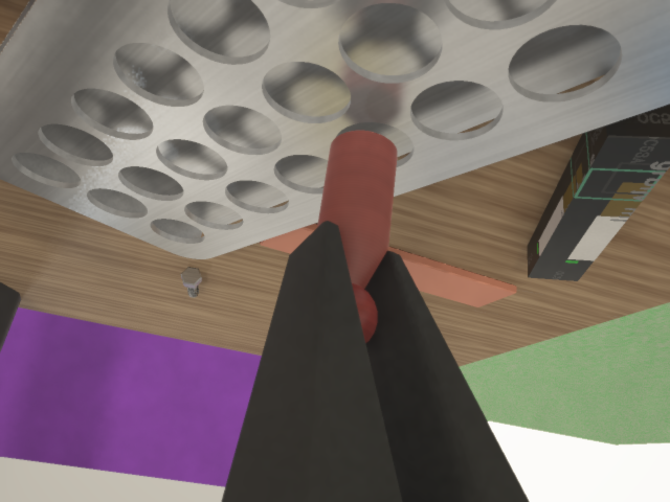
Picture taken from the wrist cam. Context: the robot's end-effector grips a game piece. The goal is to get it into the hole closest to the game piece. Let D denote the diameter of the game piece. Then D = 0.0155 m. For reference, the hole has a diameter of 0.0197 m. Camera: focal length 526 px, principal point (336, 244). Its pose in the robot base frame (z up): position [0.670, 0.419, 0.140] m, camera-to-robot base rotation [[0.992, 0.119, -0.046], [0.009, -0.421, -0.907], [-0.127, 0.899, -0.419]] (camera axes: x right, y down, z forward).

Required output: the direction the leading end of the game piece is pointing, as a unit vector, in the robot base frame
[0.00, 0.00, -1.00]
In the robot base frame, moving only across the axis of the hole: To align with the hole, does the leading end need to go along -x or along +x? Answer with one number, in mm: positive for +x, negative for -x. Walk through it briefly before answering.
Move right ≈ 2.3 mm, along [1.00, -0.01, 0.00]
Move farther from the camera ≈ 7.1 mm, along [-0.01, -1.00, 0.00]
x: 2.3 × 1.0 + 7.1 × -0.01 = 2.2 mm
=> 2.2
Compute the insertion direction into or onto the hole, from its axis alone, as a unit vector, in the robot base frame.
[0.00, 0.00, -1.00]
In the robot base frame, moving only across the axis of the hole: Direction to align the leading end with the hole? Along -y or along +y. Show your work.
Move right ≈ 2.3 mm, along [1.00, -0.01, 0.00]
Move farther from the camera ≈ 7.1 mm, along [-0.01, -1.00, 0.00]
y: 2.3 × -0.01 + 7.1 × -1.0 = -7.1 mm
=> -y
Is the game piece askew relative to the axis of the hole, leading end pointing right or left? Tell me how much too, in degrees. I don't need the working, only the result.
0°
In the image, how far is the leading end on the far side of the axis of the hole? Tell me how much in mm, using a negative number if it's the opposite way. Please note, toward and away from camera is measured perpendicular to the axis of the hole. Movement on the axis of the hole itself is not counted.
-7.1
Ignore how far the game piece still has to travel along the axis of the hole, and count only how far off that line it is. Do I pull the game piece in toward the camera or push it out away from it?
Push it out away from the camera, 7.1 mm.
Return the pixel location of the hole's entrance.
(373, 147)
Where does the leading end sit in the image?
(363, 150)
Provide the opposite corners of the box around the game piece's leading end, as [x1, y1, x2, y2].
[332, 130, 395, 167]
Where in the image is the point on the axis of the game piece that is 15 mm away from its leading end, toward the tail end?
(356, 206)
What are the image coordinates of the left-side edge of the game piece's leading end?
(332, 146)
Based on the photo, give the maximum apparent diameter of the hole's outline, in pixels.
80
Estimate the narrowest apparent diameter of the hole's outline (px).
47
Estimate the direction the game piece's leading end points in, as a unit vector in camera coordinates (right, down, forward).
[0.13, -0.90, 0.42]
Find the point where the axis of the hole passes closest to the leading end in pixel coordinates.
(371, 168)
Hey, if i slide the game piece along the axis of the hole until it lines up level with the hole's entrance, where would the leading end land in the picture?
(366, 128)
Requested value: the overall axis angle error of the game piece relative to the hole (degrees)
0
